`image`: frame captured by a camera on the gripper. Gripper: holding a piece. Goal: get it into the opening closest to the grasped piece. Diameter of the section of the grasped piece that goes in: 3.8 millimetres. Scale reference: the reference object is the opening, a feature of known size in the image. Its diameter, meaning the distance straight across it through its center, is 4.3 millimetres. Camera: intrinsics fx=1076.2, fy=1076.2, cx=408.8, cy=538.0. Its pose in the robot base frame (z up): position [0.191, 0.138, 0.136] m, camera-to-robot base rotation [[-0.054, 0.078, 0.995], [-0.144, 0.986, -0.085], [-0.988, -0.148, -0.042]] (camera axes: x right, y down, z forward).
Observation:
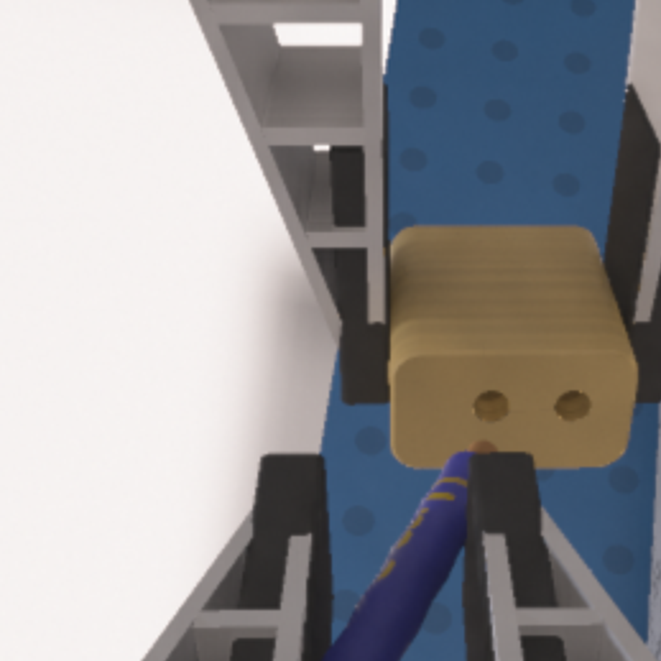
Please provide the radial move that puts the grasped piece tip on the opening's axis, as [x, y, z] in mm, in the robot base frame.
[-0.4, -0.5, -1.3]

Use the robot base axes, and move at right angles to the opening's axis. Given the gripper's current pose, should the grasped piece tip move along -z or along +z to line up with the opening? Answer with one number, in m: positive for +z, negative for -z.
-0.0013

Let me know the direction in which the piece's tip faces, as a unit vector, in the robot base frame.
[0.67, -0.68, -0.30]

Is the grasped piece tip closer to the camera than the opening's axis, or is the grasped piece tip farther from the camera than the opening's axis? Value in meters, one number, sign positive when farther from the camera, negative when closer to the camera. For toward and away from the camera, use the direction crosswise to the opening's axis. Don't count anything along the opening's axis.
0.0002

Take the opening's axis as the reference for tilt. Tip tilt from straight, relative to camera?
5° away from the camera.

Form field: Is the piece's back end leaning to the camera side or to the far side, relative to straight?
The back end leans 5° to the camera side.

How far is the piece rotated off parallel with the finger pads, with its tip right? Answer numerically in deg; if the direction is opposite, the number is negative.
22

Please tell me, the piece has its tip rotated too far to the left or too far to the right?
Too far to the right.

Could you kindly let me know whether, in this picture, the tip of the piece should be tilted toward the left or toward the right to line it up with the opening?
The tip should be tilted toward the left.
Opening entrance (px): (491, 406)
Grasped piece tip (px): (484, 453)
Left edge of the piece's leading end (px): (469, 452)
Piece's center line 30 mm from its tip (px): (386, 620)
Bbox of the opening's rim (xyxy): [473, 391, 509, 421]
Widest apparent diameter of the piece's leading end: 33 px
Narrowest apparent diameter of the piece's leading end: 27 px
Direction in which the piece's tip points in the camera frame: [0.36, -0.58, 0.74]
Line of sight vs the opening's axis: 33°
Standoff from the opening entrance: 0.0091 m
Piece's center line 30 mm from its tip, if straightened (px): (506, 642)
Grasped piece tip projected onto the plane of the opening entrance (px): (479, 409)
